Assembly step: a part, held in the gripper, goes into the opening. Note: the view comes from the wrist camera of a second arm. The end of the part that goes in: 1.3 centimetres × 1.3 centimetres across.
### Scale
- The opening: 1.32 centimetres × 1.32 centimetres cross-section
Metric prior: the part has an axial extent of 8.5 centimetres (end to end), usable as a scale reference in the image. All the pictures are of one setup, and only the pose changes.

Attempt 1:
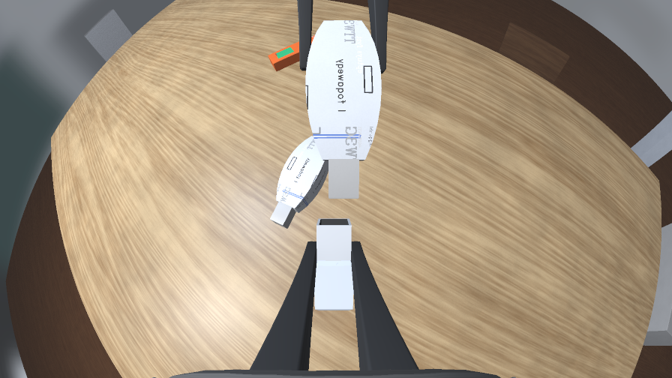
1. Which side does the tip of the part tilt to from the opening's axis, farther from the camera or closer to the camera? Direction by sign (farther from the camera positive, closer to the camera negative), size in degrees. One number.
0
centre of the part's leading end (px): [343, 197]
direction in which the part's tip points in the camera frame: [0.00, 1.00, 0.07]

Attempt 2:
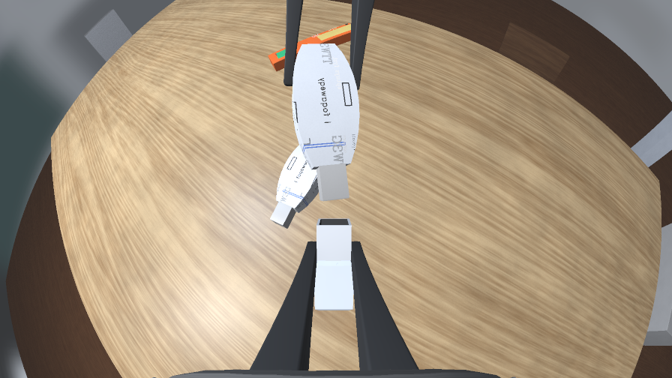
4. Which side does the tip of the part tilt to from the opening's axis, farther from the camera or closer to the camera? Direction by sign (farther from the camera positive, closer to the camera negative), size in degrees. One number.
-5
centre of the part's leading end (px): [334, 199]
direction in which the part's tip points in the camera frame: [0.11, 0.99, -0.01]

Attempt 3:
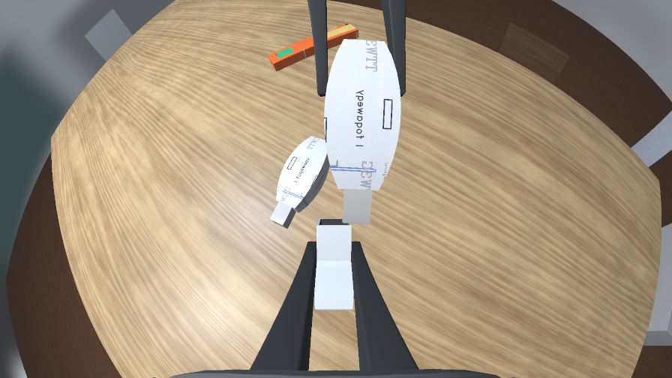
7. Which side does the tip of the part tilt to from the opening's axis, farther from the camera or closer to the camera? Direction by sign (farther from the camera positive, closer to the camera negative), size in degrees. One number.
+10
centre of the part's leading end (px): [355, 218]
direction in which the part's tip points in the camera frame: [-0.03, 0.97, 0.24]

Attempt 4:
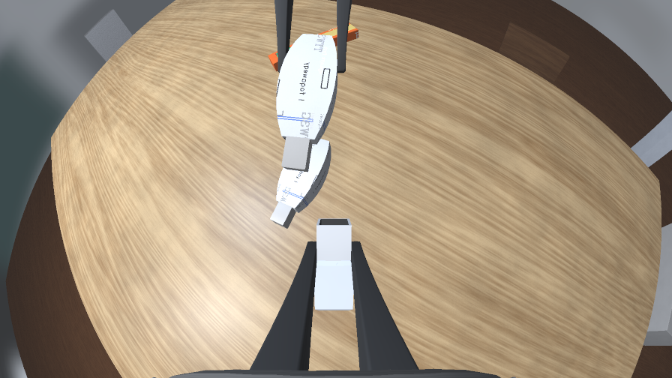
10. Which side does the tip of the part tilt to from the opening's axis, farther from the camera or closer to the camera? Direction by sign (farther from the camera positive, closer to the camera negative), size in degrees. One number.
-5
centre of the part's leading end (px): [295, 169]
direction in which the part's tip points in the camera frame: [-0.13, 0.99, -0.04]

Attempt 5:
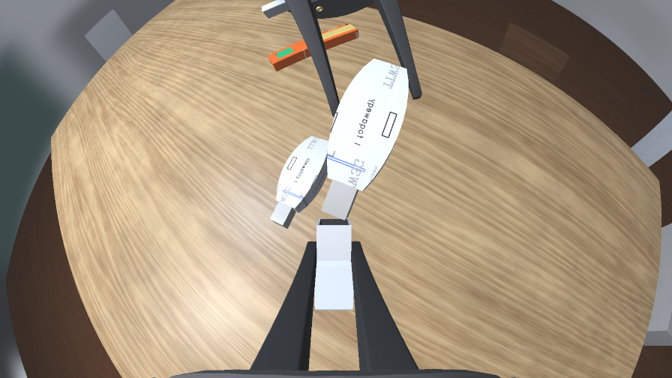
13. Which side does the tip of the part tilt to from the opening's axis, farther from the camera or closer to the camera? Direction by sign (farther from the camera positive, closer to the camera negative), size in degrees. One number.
+1
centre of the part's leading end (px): [335, 214]
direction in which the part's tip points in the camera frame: [-0.35, 0.93, 0.07]
